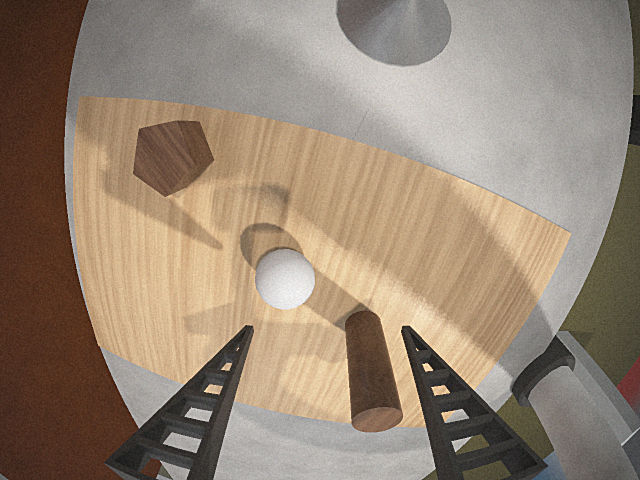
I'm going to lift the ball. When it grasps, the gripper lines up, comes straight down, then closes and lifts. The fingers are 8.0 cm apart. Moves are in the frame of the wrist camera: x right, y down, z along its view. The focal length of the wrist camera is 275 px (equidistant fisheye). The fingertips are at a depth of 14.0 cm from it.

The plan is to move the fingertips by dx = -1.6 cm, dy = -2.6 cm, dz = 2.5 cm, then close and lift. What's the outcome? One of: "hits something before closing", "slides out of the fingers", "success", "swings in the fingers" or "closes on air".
success

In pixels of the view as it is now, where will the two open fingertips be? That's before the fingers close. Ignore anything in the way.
(236, 275) and (366, 276)

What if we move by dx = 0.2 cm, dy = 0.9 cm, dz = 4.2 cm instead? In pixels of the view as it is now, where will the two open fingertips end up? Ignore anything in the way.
(271, 322) and (386, 323)

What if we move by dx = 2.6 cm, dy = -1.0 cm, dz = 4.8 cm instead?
(305, 294) and (417, 293)

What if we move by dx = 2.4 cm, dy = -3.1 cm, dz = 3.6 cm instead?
(300, 265) and (421, 264)

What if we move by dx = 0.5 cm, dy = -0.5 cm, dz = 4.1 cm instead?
(274, 303) and (391, 303)
